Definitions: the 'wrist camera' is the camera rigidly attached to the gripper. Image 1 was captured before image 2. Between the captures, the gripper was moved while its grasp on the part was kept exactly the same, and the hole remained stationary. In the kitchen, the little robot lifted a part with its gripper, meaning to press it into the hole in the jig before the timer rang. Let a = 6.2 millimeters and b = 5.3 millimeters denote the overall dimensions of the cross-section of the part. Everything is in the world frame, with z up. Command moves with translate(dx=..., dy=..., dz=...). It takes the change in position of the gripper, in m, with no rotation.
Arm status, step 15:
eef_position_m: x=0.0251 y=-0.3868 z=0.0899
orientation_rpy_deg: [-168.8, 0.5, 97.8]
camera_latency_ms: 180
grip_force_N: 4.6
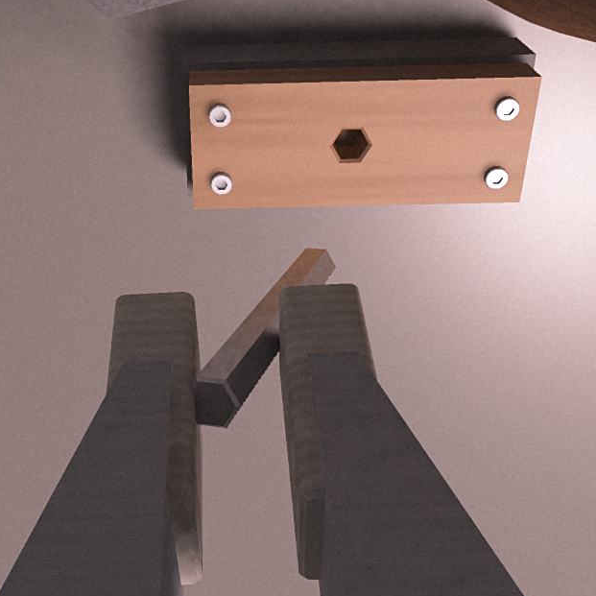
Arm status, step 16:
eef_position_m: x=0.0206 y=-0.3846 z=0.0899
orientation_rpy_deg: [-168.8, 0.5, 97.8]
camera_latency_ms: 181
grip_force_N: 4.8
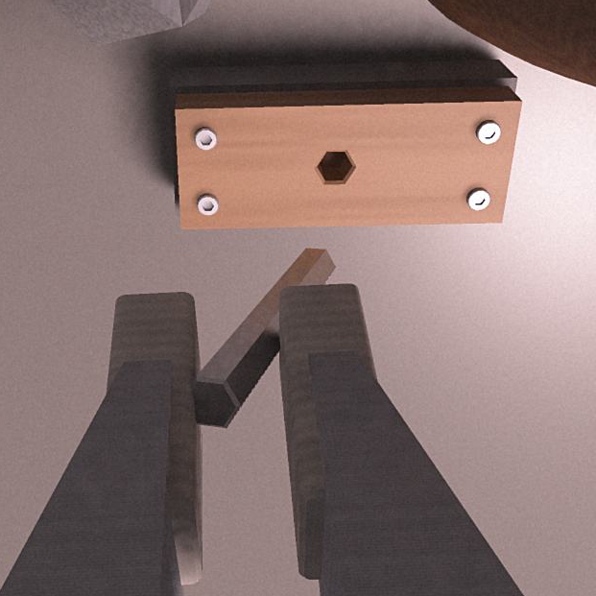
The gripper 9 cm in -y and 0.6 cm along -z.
translate(dx=0.0000, dy=-0.0900, dz=-0.0060)
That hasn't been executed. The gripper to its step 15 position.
translate(dx=0.0045, dy=-0.0022, dz=0.0000)
